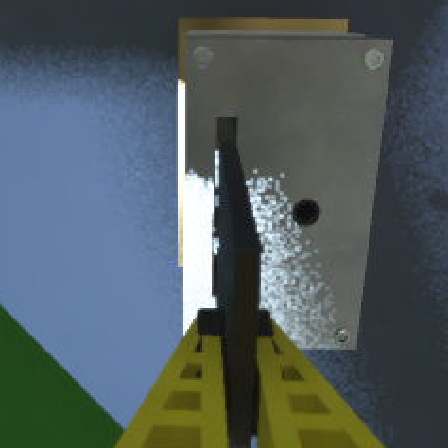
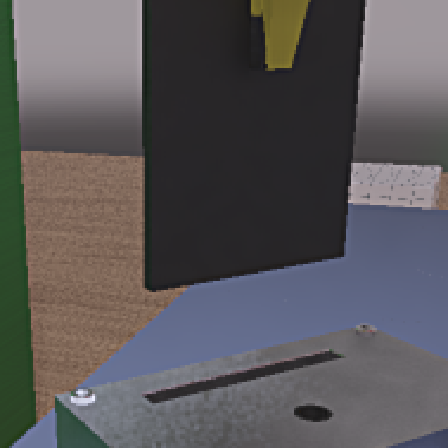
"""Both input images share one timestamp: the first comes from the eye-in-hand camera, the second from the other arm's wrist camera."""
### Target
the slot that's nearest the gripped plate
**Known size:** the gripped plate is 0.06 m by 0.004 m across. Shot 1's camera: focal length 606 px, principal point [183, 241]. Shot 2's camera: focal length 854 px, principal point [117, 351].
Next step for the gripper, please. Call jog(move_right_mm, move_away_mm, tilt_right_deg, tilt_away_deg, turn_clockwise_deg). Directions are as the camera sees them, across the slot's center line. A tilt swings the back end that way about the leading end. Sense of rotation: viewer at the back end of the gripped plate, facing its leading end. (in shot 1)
jog(0.7, -0.6, 0, 0, 0)
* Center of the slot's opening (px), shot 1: [223, 211]
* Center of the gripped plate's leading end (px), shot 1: [224, 244]
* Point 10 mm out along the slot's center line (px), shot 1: [224, 221]
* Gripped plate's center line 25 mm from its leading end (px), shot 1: [228, 280]
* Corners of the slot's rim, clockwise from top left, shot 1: [216, 116], [236, 117], [230, 296], [212, 296]
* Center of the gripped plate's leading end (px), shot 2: [248, 272]
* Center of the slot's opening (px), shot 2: [247, 374]
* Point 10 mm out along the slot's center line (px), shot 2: [249, 340]
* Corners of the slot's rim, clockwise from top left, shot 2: [141, 394], [329, 349], [344, 356], [153, 403]
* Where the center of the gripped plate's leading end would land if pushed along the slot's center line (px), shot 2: [244, 374]
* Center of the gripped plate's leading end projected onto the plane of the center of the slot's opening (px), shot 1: [222, 213]
